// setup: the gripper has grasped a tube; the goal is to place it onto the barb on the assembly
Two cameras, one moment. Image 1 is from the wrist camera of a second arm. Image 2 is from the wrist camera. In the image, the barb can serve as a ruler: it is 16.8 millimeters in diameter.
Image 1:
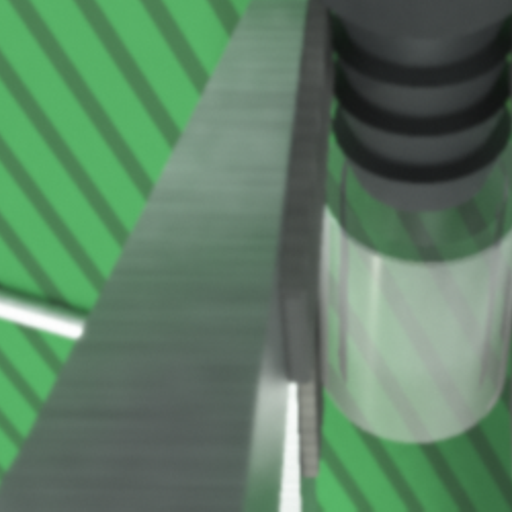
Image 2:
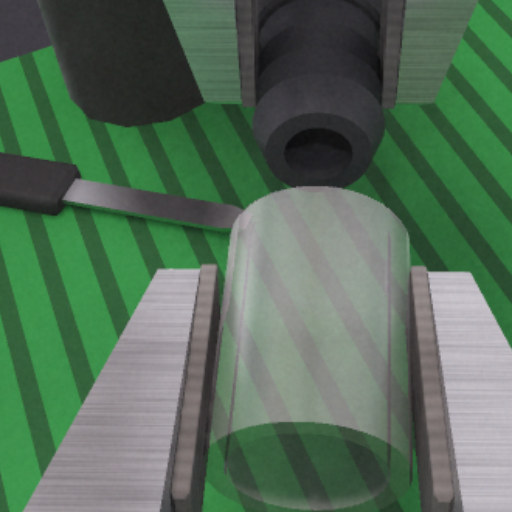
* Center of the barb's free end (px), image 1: (421, 163)
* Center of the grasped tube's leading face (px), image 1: (424, 179)
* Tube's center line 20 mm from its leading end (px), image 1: (416, 301)
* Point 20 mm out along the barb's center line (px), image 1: (421, 309)
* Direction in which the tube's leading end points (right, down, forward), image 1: [0.03, -0.79, -0.61]
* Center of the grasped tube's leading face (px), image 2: (319, 243)
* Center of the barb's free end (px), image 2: (318, 154)
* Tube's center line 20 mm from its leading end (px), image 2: (311, 386)
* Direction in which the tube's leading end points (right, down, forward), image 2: [0.06, -0.76, 0.64]
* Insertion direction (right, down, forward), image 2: [0.02, -0.70, 0.71]
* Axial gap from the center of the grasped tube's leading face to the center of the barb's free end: 9 mm
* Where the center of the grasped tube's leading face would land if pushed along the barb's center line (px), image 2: (320, 194)
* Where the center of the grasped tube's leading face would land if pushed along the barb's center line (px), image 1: (424, 115)
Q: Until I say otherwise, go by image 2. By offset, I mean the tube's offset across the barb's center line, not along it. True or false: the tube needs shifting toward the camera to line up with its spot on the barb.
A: True
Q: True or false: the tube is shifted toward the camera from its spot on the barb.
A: False
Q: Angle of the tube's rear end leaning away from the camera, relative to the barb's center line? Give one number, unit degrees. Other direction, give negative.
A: 5
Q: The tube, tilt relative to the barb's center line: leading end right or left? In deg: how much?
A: 2 degrees right
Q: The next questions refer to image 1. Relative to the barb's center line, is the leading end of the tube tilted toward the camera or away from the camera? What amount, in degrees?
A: 5 degrees toward
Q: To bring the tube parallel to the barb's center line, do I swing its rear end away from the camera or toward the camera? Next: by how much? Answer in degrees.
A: 5 degrees toward
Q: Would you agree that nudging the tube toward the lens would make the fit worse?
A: No
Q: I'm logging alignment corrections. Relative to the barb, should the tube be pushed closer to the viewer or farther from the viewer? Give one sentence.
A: It should be pushed closer to the viewer.
